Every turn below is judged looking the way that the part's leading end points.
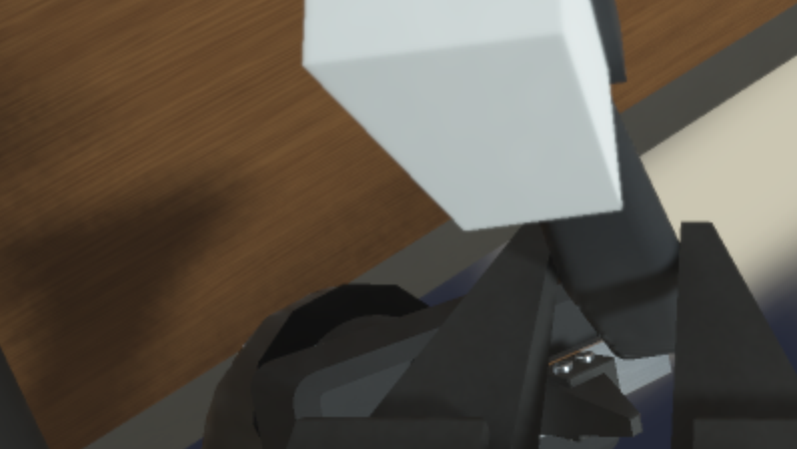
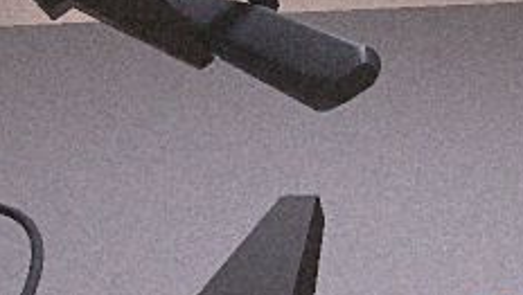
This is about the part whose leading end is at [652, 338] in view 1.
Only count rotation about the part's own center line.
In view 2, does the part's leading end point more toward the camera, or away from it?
Toward
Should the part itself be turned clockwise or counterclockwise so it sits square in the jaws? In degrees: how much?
Clockwise, 8 degrees
